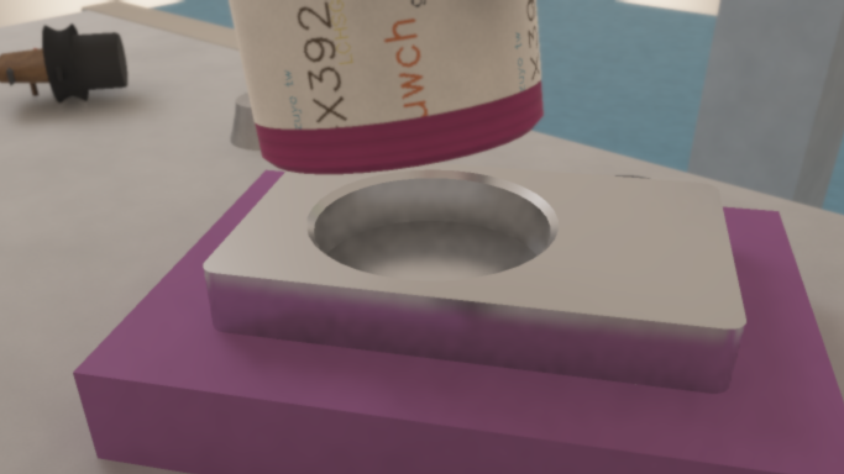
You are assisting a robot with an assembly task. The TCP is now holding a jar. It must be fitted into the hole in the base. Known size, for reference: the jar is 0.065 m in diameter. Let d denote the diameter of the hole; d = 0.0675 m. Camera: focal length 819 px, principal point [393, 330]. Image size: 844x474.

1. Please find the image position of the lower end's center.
[402, 138]
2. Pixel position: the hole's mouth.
[431, 218]
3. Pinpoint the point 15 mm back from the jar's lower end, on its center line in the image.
[392, 71]
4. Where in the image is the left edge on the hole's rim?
[314, 218]
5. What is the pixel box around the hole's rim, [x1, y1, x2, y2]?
[313, 172, 551, 276]
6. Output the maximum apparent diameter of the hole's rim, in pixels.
237
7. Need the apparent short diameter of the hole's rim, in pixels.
104
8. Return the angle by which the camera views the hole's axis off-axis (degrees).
64
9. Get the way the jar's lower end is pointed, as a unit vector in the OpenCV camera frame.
[0.14, 0.90, 0.41]
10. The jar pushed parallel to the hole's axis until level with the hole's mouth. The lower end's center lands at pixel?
[403, 270]
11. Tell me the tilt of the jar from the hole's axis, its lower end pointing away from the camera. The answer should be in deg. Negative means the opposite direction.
-9
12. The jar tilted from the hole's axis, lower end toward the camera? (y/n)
Yes
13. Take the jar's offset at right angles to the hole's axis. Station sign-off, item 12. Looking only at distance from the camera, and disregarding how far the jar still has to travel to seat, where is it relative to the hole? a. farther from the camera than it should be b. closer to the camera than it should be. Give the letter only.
b
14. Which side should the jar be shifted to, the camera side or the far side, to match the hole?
The far side, 30 mm.
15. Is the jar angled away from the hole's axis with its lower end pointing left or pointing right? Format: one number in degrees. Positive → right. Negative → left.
7
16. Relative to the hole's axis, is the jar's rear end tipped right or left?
Left
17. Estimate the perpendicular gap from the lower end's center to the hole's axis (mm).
31
